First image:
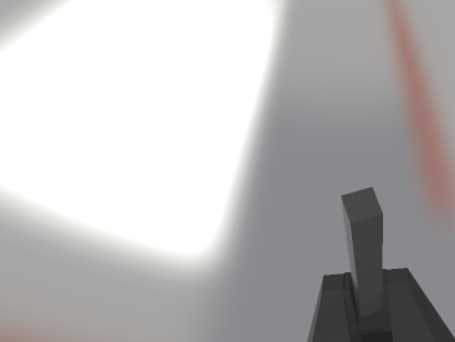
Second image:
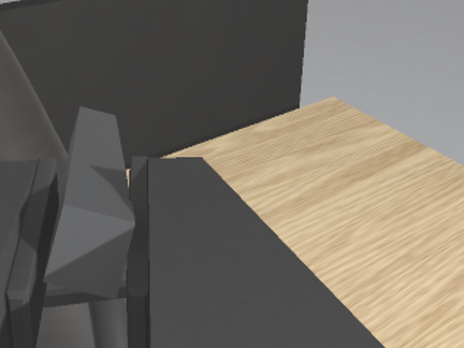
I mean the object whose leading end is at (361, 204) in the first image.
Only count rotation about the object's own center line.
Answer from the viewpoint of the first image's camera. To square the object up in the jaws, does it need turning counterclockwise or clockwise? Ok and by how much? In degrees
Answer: Clockwise, 15.7°

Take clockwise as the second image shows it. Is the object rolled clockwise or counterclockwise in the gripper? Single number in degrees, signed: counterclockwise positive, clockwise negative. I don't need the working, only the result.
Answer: -15.7

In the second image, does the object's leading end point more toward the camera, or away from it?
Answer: Away

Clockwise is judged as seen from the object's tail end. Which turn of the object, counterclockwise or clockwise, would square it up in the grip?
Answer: Counterclockwise

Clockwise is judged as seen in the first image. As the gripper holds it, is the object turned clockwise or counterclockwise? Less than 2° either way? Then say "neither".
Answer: Counterclockwise
